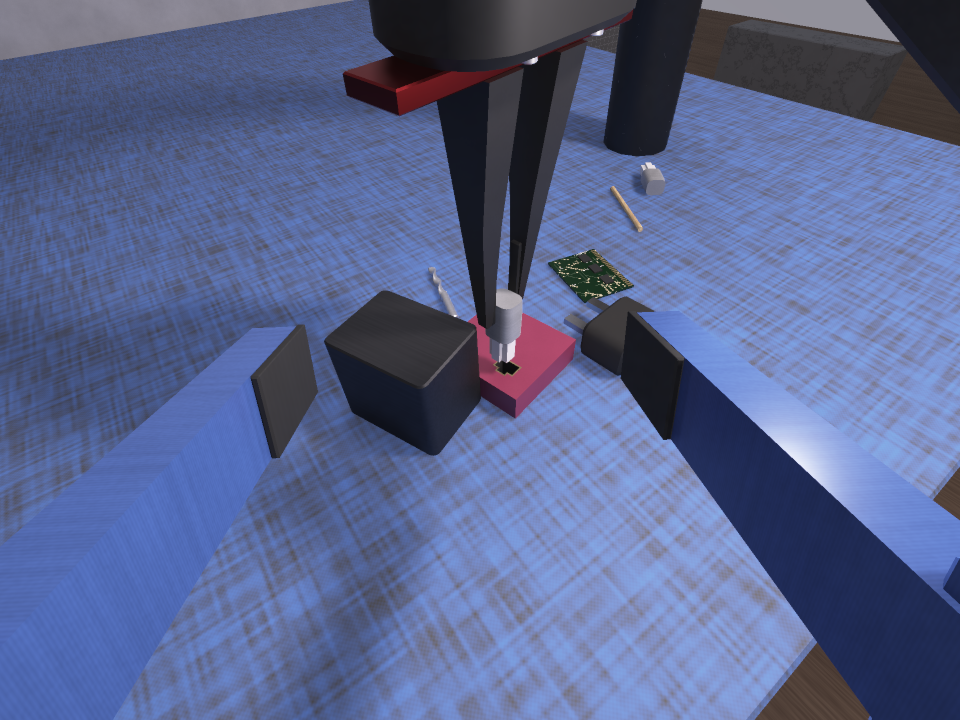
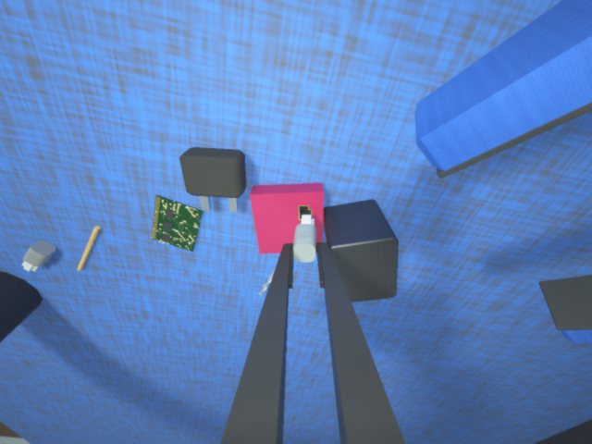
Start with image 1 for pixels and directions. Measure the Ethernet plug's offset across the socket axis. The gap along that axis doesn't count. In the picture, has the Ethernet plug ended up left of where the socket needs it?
Yes
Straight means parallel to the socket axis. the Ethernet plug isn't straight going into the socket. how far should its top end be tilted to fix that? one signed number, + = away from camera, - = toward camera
-3°
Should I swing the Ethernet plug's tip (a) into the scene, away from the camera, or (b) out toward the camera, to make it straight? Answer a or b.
a
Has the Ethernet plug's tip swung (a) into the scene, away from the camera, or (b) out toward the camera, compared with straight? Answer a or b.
b
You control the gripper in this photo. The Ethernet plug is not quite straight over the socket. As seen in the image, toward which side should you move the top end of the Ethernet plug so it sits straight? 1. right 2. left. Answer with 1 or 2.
2
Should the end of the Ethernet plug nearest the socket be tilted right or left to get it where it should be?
right
